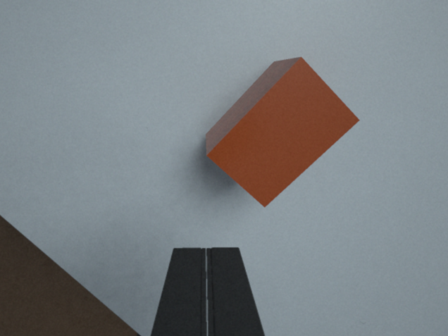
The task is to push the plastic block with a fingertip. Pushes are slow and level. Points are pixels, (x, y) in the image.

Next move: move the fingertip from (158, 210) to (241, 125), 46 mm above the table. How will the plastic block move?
It slides, and turns clockwise by about 25° (seen from above).
